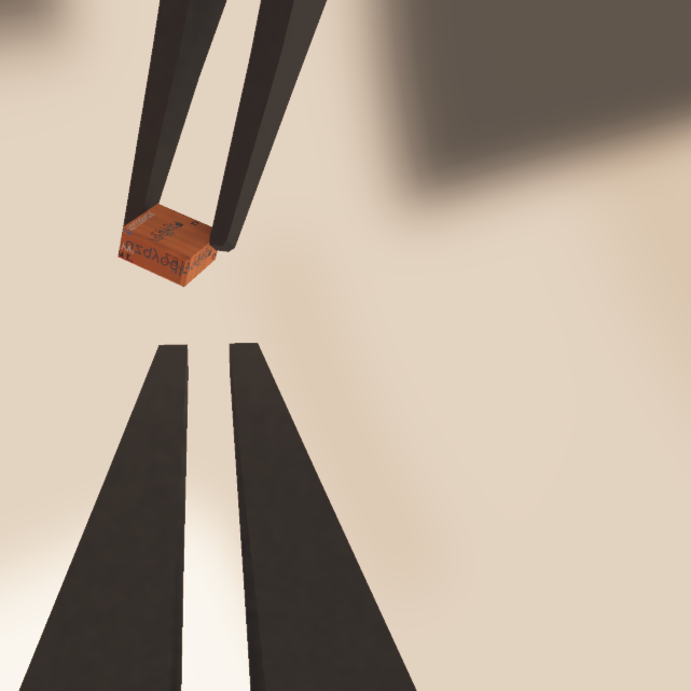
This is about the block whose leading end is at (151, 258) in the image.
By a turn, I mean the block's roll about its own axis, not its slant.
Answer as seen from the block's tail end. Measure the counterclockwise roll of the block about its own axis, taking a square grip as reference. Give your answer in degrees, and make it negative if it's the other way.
17

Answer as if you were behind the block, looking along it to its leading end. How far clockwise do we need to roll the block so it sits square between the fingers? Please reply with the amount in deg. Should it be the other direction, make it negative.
17

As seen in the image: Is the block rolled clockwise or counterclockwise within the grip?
clockwise
